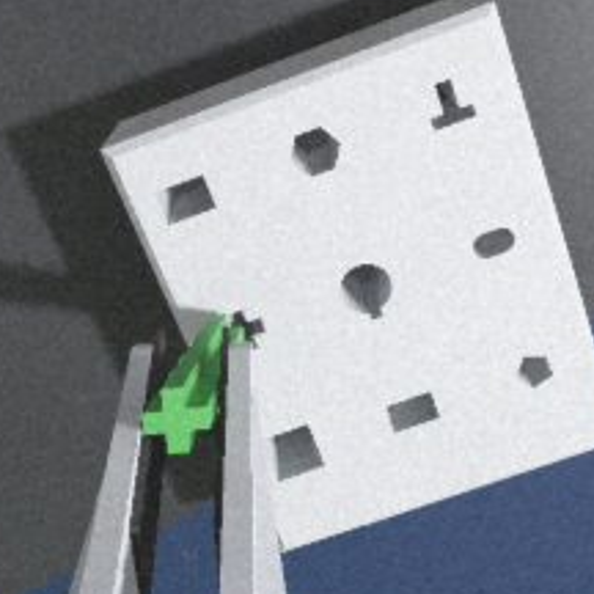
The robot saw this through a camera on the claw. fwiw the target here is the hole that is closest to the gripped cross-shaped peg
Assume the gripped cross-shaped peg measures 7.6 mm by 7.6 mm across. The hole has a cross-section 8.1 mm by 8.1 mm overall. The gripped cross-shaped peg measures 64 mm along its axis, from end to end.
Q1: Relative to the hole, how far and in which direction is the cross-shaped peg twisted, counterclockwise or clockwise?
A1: It's twisted 14.1° clockwise.
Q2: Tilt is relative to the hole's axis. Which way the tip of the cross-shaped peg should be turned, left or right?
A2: It should be turned to the left.
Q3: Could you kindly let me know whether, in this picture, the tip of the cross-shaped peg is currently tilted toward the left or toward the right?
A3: The tip is tilted toward the right.
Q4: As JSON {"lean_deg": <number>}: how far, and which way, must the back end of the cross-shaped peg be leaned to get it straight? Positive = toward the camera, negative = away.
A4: {"lean_deg": -14.6}
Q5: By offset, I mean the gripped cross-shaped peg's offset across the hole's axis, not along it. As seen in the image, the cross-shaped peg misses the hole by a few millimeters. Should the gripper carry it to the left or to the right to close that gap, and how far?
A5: To the right, 4 mm
